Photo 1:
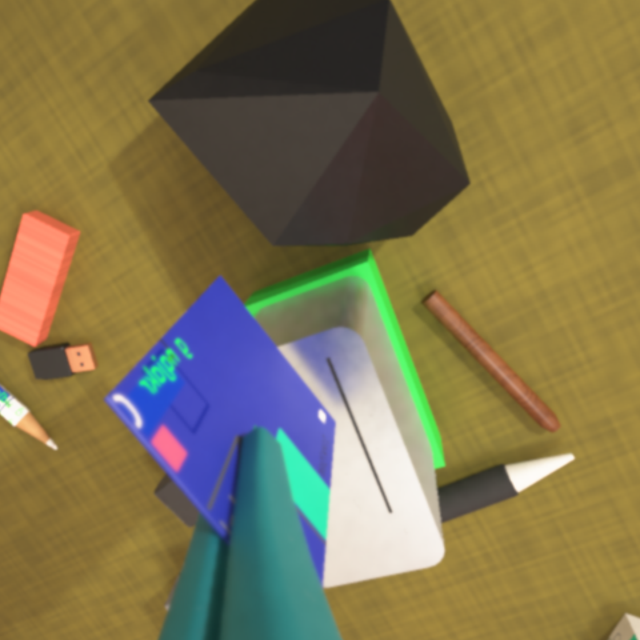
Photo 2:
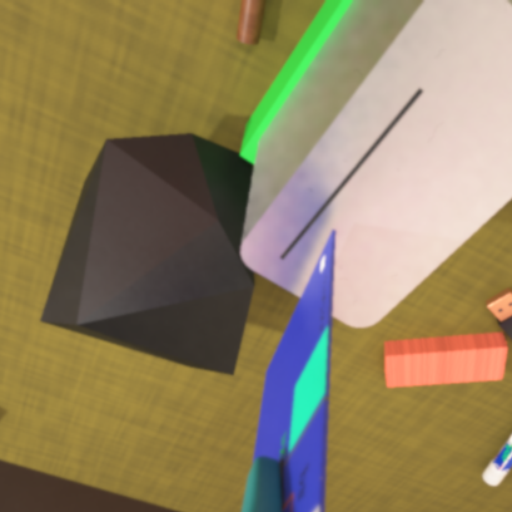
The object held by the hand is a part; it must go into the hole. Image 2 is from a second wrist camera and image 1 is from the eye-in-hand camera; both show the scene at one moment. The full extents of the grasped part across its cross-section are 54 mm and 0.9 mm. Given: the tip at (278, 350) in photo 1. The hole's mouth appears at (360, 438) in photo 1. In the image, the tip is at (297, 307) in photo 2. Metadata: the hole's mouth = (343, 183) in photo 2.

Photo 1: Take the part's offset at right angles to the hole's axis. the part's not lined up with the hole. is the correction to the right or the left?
to the right
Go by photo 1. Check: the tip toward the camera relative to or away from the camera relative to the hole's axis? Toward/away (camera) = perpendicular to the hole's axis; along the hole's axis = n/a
Toward
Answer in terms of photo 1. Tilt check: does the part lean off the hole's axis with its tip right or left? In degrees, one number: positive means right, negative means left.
-2
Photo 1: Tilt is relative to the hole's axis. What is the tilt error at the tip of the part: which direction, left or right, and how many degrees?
Left, 2°
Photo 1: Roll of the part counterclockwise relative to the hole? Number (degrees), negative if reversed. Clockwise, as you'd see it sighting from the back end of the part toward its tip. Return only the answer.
15
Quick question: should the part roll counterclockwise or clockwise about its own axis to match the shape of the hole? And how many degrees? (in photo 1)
Clockwise, 15°
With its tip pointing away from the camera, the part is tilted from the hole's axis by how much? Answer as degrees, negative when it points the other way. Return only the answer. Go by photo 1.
2
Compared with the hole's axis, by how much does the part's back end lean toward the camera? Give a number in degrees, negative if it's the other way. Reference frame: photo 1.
2
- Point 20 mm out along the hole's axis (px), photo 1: (357, 472)
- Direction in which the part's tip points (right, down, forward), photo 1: [0.17, -0.32, 0.93]
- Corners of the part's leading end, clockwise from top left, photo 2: (330, 233), (333, 234), (270, 368), (267, 367)
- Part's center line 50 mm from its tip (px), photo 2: (282, 445)
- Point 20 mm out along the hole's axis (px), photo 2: (345, 228)
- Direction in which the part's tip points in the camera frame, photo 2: [0.09, -0.70, 0.71]
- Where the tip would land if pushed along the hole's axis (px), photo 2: (297, 297)
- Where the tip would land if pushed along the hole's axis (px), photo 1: (281, 345)
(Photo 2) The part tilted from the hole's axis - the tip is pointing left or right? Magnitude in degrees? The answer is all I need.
Right, 2°
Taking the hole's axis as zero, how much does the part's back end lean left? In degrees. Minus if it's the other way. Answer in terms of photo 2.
2
